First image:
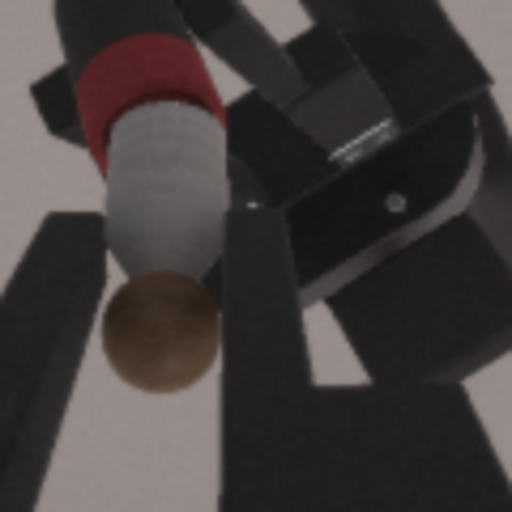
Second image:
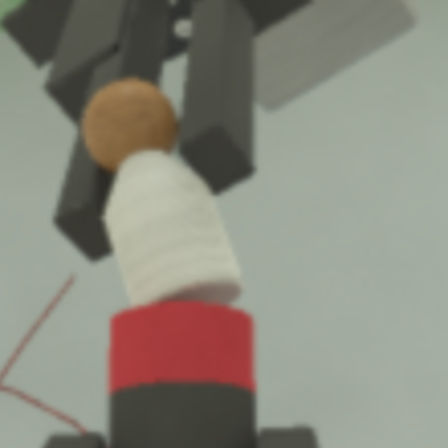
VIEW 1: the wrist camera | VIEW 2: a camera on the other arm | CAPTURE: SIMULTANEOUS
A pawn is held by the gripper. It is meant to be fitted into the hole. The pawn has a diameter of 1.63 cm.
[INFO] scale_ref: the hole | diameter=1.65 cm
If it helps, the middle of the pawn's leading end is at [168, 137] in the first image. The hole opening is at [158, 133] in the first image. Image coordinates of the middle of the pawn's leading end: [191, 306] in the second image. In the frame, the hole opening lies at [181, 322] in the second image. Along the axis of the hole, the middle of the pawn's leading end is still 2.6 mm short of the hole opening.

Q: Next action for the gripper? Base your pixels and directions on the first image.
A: Tilt the pawn's rear end 17° right and 5° to the near side, pivoting on its leading end. Move the pawn 1.1 mm left and 1.1 mm to the far side. Then push it straight in.
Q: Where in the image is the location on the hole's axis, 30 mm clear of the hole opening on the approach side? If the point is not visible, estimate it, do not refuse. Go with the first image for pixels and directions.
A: [215, 293]
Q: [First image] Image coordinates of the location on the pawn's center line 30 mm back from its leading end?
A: [161, 329]
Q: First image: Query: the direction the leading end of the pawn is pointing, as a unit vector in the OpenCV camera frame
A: [0.00, -0.72, 0.70]
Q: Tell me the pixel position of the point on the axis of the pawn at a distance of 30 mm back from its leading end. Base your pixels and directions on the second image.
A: [131, 129]
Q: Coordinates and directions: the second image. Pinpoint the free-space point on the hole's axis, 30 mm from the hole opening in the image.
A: [180, 131]
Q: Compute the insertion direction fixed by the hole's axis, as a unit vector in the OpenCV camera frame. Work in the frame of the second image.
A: [0.03, 0.95, -0.31]
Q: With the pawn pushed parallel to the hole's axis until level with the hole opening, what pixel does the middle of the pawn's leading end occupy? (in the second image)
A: [192, 323]
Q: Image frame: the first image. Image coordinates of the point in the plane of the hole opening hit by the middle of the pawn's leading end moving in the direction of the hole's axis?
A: [164, 125]
